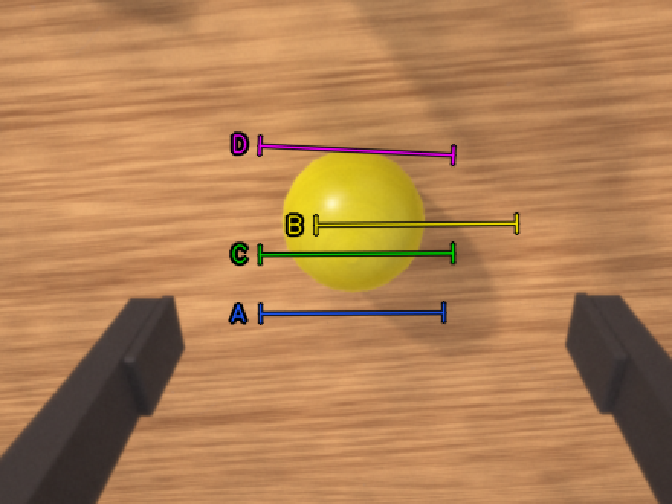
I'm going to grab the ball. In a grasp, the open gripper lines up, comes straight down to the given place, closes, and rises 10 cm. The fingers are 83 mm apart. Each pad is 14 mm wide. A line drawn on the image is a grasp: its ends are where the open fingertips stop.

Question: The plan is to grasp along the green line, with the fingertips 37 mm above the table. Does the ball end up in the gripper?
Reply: Yes.
